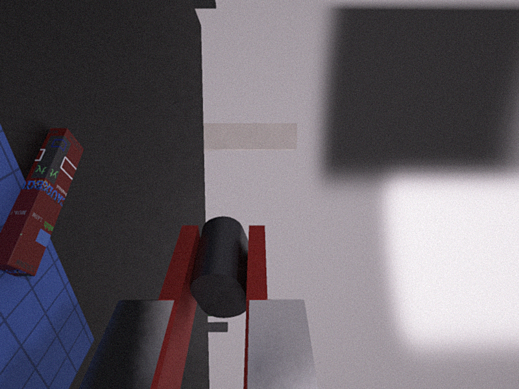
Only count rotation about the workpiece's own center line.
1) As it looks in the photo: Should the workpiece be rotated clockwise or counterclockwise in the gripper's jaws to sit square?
Clockwise
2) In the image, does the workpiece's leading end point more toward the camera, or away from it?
Away
